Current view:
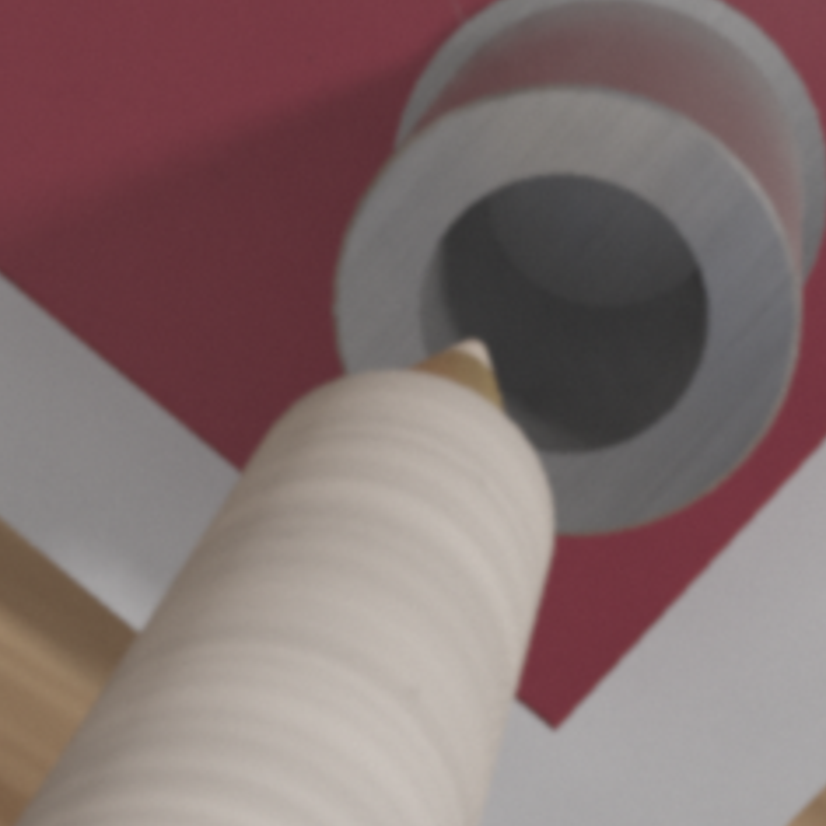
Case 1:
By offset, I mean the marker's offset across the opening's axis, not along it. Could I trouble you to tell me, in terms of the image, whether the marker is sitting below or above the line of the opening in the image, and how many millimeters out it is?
Above, 3.1 mm
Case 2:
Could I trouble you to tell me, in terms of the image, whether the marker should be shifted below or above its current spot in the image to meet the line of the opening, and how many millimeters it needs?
Below, 3.1 mm
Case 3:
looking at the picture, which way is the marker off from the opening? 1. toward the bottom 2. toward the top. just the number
2
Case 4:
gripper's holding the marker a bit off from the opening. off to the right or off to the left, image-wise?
to the left
